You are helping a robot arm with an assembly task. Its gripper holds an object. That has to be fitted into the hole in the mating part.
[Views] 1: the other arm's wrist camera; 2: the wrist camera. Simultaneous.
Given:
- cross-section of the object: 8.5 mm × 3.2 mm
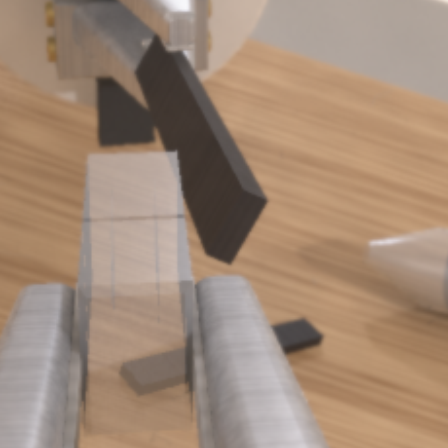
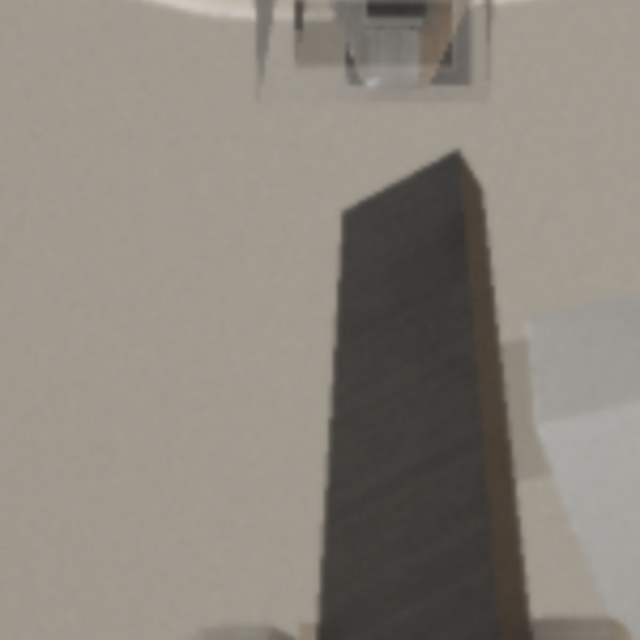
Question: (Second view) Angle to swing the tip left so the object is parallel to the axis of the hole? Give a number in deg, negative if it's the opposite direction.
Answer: -1
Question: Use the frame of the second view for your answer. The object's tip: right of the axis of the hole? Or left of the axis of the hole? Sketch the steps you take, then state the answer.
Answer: Tip at (412, 200), hole at (374, 35)
Gap along the axis ≈ 0.6 mm
Pushed straight in, it lands at (412, 195)
Its miss has a component of 44.1 px right
Scale that way ≈ 15.85 px/mm
Offset = 44.1 / 15.85 = 2.8 mm
So: Right
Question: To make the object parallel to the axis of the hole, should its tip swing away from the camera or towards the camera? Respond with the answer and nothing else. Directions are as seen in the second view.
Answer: Towards
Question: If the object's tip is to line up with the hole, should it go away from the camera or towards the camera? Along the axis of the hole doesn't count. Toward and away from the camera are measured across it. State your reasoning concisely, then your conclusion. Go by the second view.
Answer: The second view: tip at (412, 200), hole at (374, 35)
The first view: tip at (237, 228), hole at (133, 215)
Let g be the gap along the axis, d the offset away from the second view's camera, and s the offset to the right in the second view
s ≈ 2.8 mm
In the second view it looks 10.4 mm out along the axis: 0.39 g + 0.92 d - 0.02 s = 10.4
In the first view it looks -1.8 mm out along the axis: 0.46 g + 0.04 d - 0.89 s = -1.8
Solving: g = 0.5 mm, d = 11.1 mm
So: Towards
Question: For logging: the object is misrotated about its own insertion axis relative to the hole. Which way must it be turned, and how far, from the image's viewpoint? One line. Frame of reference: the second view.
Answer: clockwise 29 degrees
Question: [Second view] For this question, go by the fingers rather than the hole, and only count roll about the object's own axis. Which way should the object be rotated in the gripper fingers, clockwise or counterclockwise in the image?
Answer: Clockwise
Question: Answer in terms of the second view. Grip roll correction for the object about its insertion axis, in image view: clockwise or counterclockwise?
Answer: clockwise
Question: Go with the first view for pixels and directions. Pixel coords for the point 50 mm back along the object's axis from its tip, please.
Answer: (166, 80)
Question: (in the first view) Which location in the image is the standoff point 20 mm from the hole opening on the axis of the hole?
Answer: (132, 140)
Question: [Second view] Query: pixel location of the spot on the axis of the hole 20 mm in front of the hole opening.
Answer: (365, 177)
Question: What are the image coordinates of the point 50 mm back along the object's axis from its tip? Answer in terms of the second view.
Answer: (422, 605)
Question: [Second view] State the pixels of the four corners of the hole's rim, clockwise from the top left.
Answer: (294, 2), (452, 2), (452, 67), (296, 67)
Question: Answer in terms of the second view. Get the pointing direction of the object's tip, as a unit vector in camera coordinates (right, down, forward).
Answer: [-0.09, -0.32, 0.94]
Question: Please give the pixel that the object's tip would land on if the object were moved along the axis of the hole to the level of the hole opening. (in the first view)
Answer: (237, 230)
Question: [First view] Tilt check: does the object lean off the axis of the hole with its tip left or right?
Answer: Right
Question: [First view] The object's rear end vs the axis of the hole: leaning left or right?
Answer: Left
